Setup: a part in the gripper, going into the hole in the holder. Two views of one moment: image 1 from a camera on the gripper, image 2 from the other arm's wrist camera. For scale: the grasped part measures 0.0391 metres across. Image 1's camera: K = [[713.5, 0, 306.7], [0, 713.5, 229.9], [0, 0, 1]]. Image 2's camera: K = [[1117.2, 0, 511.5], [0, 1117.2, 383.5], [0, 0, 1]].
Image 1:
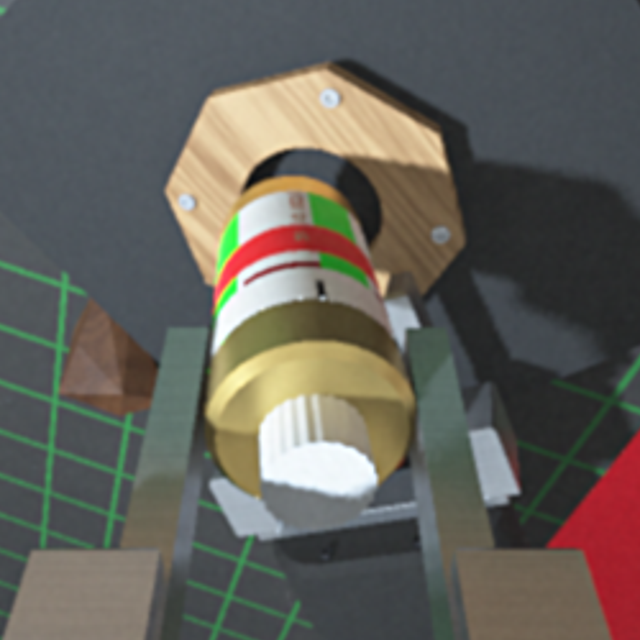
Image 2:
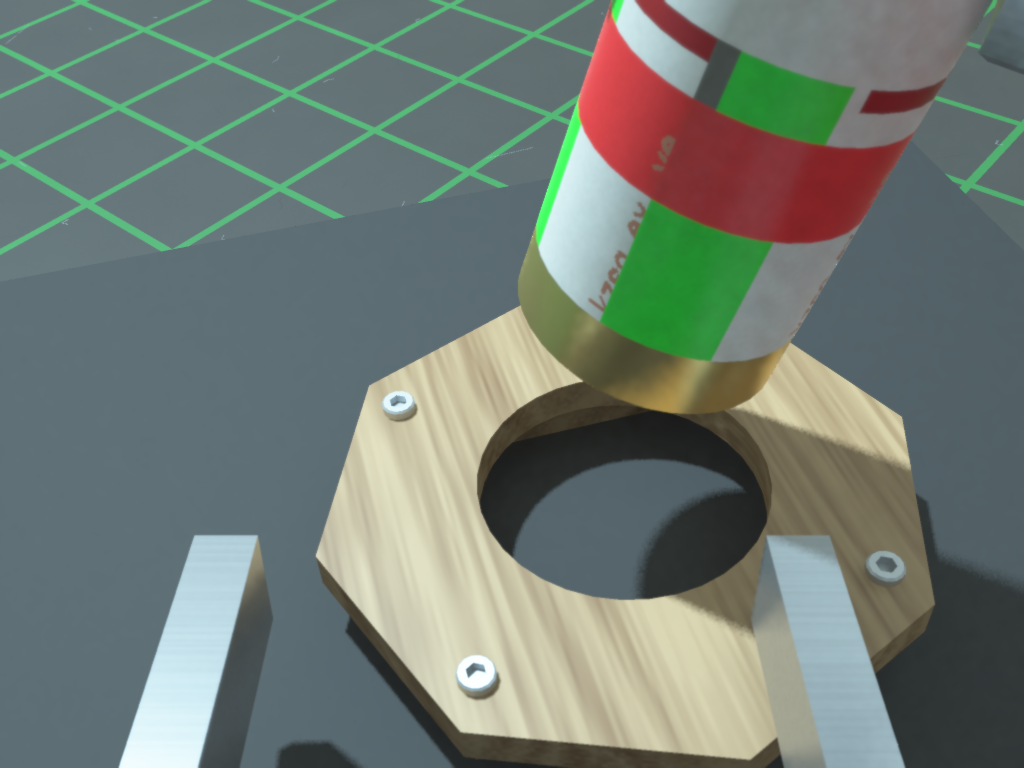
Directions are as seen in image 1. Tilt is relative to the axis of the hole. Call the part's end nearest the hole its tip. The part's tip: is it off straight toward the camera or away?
Away, by 11.0°.

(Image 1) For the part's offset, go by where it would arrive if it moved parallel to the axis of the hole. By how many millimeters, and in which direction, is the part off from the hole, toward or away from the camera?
7 mm toward the camera

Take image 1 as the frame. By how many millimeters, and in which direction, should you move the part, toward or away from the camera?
7 mm away from the camera

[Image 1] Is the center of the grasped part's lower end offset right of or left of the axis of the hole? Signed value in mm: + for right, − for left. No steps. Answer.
-3

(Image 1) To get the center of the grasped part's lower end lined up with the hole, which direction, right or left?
Right

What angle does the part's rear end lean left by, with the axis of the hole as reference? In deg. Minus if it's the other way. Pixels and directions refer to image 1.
-12.9
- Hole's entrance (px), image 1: [310, 213]
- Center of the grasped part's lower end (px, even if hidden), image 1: [290, 238]
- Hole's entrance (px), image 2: [622, 478]
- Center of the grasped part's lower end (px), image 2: [643, 323]
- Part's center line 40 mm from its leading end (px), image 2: [751, 86]
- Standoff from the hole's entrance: 26 mm
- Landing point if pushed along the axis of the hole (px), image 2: [636, 447]
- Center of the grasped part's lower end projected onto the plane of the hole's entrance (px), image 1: [309, 193]
